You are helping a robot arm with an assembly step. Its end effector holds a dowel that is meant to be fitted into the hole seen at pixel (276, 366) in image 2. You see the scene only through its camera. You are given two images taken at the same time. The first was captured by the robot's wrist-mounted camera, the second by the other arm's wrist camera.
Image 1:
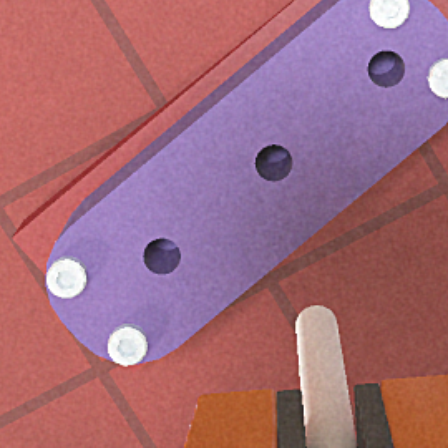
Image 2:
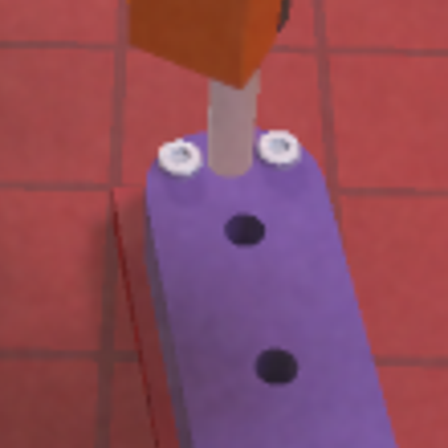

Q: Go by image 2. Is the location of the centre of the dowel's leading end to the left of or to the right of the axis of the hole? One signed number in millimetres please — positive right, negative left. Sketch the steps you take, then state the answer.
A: Tip at (229, 160), hole at (276, 366)
Gap along the axis ≈ 38.0 mm
Pushed straight in, it lands at (207, 364)
Its miss has a component of 68.2 px left
Scale that way ≈ 7.86 px/mm
Offset = 68.2 / 7.86 = 8.7 mm
Final answer: -8.7
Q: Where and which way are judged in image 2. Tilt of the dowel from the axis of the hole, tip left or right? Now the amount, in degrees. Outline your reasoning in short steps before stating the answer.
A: Tip at (229, 160)
10 mm back along its center line: (233, 88)
If it were straight, that would be at (237, 89)
The difference has a component of 3.6 px left
At about 10.36 px/mm, that's 3.6 / 10.36 = 0.3 mm
Its rear end leans asin(0.3 / 10) = 2° that way, so its tip points right
Final answer: Right, 2 degrees
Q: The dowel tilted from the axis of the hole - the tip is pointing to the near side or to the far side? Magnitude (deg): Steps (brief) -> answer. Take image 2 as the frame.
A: If it were straight, the dowel would be seen about 42° from end-on
It's seen about 43° from end-on
Its rear end leans 43 - 42 = 1° to the far side, so its tip points to the near side
Final answer: Near side, 1 degree
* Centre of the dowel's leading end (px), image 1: (316, 325)
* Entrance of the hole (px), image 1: (273, 163)
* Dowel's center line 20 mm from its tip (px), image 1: (329, 428)
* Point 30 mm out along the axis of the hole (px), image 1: (277, 234)
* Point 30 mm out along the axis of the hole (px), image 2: (304, 214)
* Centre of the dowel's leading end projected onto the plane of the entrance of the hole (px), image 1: (302, 211)
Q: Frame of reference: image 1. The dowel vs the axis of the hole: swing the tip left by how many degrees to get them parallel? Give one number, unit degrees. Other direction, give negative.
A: 0
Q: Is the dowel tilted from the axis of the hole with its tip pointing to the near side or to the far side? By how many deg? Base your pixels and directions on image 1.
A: Near side, 2 degrees
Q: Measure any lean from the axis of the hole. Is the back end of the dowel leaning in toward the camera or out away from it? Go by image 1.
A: away
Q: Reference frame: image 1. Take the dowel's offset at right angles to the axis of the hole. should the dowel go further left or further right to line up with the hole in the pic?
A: further left
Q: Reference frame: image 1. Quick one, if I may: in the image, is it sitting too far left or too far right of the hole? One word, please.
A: right
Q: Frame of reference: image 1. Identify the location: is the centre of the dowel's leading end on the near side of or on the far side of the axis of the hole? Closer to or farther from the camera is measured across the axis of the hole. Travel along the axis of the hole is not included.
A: Far side
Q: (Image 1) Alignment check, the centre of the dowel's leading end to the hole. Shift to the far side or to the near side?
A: Near side
